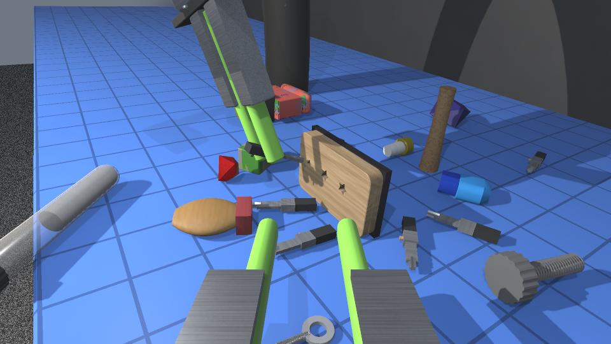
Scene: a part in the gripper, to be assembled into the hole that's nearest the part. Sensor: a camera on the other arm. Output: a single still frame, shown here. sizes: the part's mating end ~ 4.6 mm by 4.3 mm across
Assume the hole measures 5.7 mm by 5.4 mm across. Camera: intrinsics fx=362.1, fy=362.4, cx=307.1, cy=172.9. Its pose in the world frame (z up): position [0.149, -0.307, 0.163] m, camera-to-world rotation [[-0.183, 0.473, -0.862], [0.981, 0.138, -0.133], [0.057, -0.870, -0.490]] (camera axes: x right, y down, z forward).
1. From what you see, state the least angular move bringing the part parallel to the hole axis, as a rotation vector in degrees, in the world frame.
[18, 17, 1]
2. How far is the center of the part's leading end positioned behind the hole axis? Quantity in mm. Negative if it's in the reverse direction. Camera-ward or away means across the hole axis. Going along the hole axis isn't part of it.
2
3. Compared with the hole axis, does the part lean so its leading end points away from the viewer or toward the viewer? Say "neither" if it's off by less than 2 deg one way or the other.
away
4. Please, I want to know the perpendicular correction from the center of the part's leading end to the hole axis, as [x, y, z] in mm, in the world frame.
[2.5, 2.4, -1.5]
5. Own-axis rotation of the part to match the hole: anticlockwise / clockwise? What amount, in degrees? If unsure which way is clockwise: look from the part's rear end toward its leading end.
Unclear from this view: probably between 37 deg clockwise and 43 deg anticlockwise. A closer look or another angle would help.
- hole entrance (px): (308, 162)
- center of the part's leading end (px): (302, 160)
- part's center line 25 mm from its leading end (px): (277, 154)
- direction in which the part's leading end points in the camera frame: [0.75, 0.16, 0.64]
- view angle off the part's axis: 51 deg
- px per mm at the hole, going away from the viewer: 0.6
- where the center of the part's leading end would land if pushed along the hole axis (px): (306, 159)
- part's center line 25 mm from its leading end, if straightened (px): (274, 167)
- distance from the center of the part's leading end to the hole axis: 4 mm
